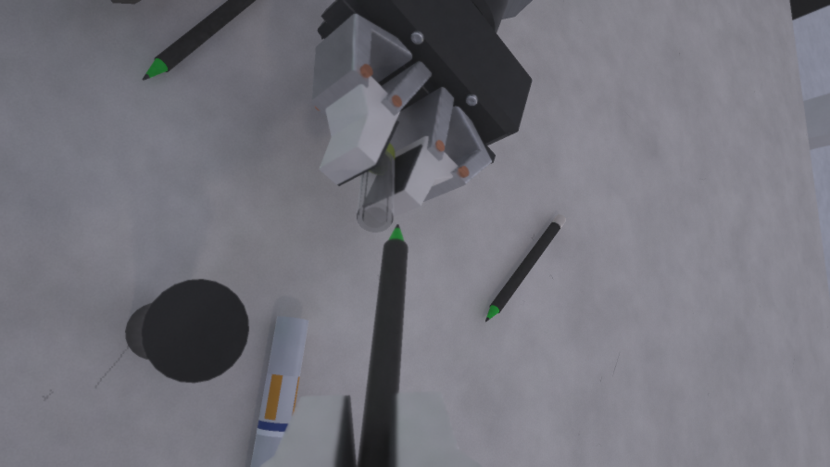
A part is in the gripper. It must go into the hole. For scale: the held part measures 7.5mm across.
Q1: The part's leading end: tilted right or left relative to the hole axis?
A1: Right
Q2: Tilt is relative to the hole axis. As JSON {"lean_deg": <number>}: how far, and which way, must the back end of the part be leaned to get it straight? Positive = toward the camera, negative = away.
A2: {"lean_deg": 3}
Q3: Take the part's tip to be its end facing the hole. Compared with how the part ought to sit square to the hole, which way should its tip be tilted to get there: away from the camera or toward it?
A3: Away from the camera
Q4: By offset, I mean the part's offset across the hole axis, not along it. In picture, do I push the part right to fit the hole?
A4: No
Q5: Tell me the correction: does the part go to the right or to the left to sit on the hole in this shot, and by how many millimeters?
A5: To the left, 7.4 millimeters
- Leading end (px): (397, 225)
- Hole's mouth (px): (374, 217)
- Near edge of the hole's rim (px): (375, 207)
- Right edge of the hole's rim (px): (387, 218)
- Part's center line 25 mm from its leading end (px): (392, 280)
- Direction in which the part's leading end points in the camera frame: [0.03, -0.64, 0.77]
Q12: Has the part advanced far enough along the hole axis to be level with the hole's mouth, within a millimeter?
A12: No
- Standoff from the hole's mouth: 3.2 mm
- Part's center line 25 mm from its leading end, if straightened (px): (397, 277)
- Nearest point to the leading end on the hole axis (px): (374, 223)
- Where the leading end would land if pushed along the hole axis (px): (397, 219)
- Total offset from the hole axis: 7.4 mm
